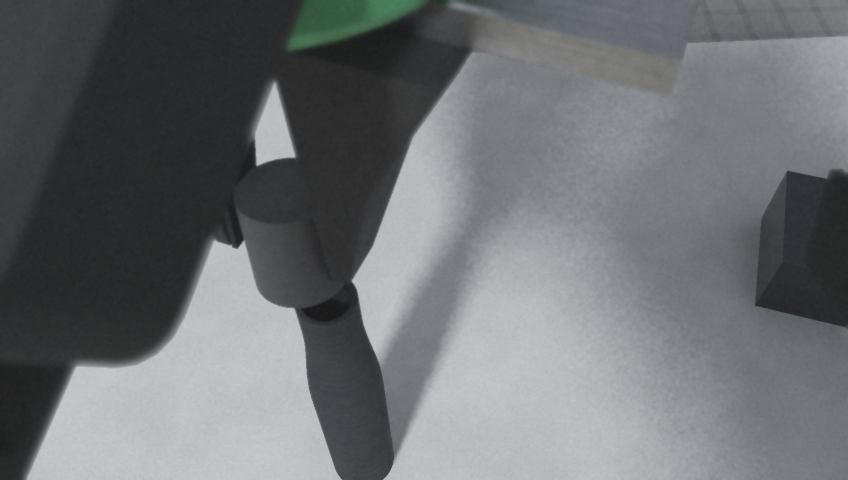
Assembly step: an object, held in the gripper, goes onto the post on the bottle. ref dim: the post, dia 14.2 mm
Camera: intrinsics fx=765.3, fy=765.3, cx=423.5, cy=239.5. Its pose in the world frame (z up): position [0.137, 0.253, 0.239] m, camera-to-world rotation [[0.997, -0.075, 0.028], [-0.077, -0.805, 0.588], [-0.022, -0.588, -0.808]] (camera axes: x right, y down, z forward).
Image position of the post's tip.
(325, 298)

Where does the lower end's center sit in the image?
(302, 274)

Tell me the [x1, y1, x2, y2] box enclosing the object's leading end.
[255, 242, 348, 309]

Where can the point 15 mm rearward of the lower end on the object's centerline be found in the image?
(291, 221)

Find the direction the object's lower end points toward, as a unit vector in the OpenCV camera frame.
[0.03, 0.72, 0.69]

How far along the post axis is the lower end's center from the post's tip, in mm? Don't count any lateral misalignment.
8.2 mm

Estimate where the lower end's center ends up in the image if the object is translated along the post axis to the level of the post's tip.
(307, 294)

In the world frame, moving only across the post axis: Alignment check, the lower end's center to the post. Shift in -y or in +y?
-y

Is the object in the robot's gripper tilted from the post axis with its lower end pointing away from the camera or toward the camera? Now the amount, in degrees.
9.7° toward

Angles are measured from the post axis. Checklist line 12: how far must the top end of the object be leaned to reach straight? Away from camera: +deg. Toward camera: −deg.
-9.7°

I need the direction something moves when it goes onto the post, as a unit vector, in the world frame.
[0.00, 0.00, -1.00]

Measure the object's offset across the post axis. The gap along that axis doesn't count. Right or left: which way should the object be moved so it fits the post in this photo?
right

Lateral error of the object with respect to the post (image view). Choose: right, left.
Left

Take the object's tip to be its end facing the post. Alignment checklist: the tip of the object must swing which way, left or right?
right

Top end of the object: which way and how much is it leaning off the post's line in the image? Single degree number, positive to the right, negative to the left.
2.6°

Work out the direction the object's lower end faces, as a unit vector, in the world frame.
[-0.01, -0.17, -0.98]

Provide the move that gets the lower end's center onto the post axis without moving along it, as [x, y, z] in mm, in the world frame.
[4.0, -1.3, 0.0]

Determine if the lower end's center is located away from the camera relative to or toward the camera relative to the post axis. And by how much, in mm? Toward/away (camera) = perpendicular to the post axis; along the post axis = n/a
2.1 mm away

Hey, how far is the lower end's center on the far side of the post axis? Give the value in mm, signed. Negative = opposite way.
2.1
